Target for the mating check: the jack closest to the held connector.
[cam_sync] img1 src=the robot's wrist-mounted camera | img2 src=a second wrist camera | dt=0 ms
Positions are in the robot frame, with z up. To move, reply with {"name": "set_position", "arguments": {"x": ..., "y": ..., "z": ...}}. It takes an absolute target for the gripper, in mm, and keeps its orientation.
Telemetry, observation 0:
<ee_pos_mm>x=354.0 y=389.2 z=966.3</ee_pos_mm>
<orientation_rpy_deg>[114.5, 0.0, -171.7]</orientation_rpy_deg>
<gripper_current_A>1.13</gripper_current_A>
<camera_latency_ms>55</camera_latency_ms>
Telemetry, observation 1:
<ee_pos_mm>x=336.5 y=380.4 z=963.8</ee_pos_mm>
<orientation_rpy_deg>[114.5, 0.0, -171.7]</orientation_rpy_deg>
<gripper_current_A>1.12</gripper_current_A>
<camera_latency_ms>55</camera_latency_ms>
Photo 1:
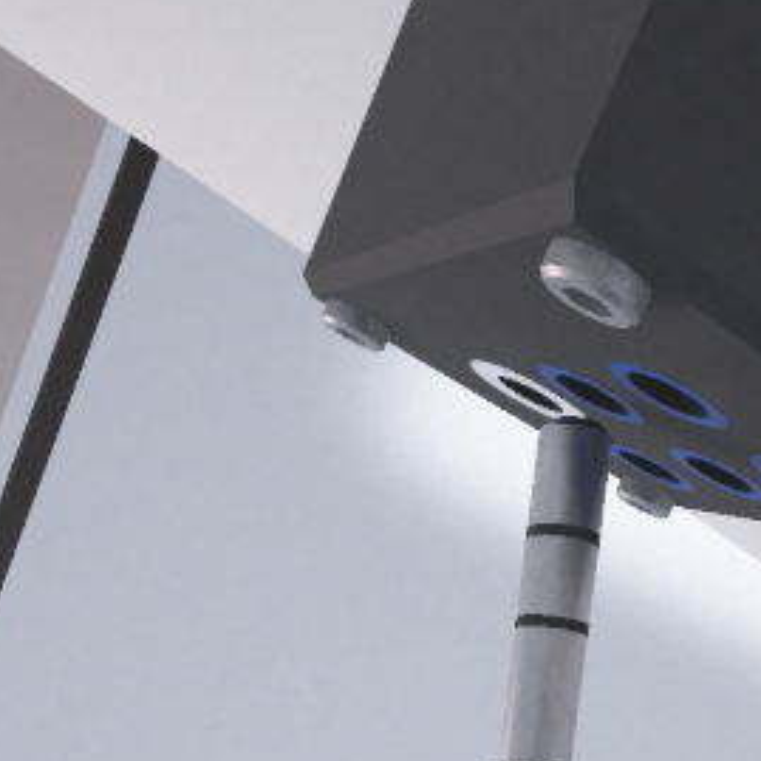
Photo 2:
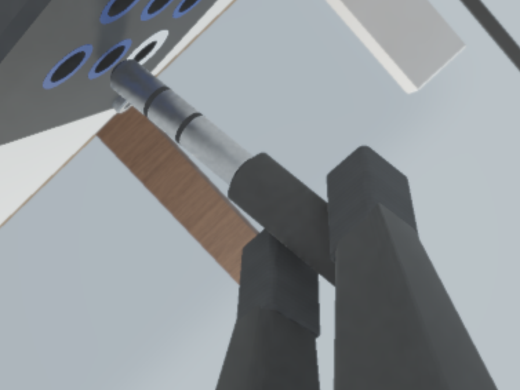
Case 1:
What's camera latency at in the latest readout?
55 ms
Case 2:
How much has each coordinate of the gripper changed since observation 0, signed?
x=-17.5 y=-8.8 z=-2.5
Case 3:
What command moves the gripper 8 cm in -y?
{"name": "set_position", "arguments": {"x": 336.5, "y": 300.4, "z": 963.8}}
